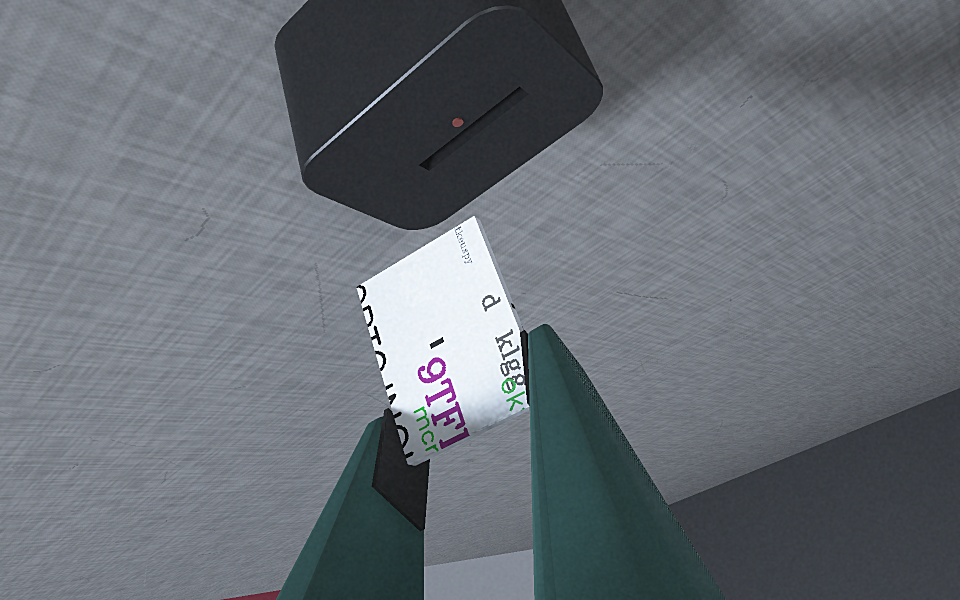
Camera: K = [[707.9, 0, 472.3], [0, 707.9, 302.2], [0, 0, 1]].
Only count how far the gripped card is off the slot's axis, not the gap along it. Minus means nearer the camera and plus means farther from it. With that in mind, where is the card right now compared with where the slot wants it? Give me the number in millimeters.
-6.1 mm
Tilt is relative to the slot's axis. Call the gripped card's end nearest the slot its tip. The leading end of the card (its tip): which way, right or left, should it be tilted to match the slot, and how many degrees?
Right, 3°
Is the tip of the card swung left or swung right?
It's swung left.
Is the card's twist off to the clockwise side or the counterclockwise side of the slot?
clockwise
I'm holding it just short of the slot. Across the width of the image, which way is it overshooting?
To the left.
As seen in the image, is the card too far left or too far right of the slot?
Too far left
